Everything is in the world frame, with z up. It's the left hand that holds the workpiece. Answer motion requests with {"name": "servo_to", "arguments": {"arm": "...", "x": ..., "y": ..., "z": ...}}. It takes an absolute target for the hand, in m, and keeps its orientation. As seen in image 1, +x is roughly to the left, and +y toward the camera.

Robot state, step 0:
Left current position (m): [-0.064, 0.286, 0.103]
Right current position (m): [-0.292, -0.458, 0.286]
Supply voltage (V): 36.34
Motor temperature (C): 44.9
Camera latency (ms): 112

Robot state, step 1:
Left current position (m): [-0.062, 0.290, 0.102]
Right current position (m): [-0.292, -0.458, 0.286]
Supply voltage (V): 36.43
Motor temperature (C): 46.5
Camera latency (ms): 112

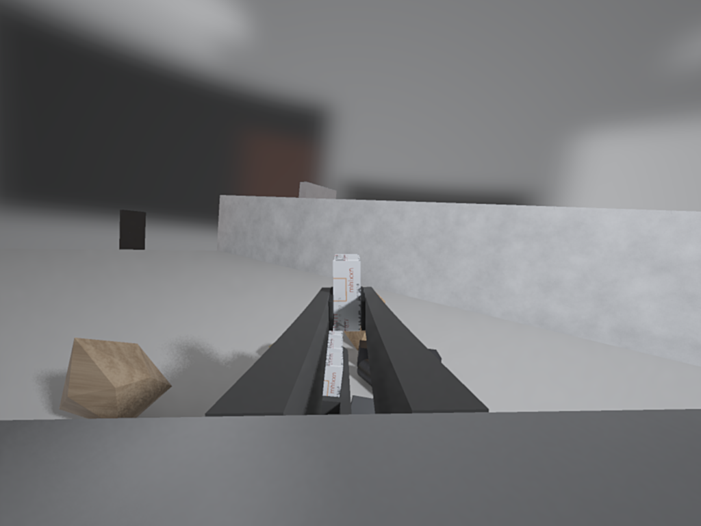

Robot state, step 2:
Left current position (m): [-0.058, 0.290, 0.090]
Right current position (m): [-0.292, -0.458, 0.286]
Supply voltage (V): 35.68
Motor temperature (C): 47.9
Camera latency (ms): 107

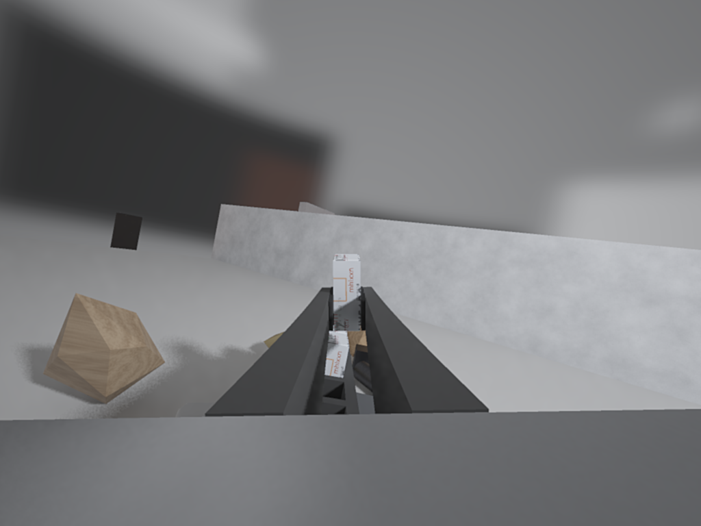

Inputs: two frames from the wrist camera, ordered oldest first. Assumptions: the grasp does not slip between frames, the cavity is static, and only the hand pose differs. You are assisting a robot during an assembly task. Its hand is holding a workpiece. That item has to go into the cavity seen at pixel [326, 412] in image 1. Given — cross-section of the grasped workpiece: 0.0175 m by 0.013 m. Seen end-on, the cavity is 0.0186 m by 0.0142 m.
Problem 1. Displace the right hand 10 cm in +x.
{"name": "servo_to", "arguments": {"arm": "right", "x": -0.192, "y": -0.458, "z": 0.286}}
